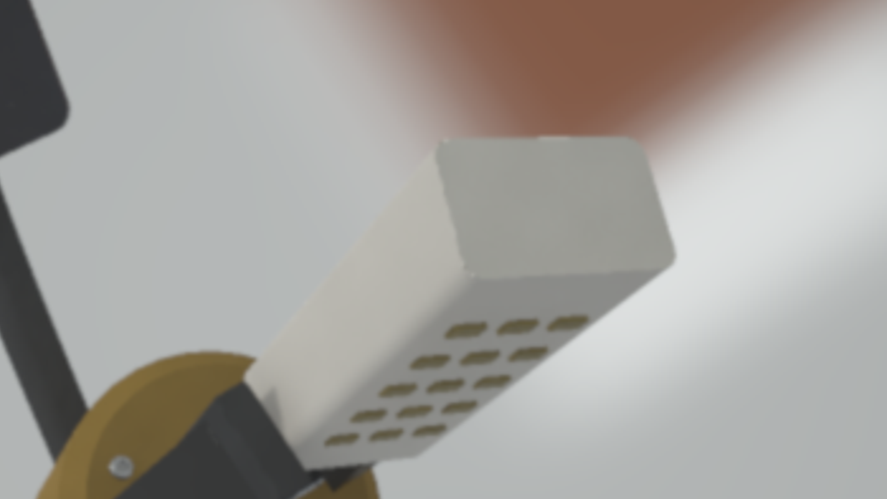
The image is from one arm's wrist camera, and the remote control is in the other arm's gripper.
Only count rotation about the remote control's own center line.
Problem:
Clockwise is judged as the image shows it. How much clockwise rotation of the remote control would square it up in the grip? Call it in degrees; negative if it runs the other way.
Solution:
-24
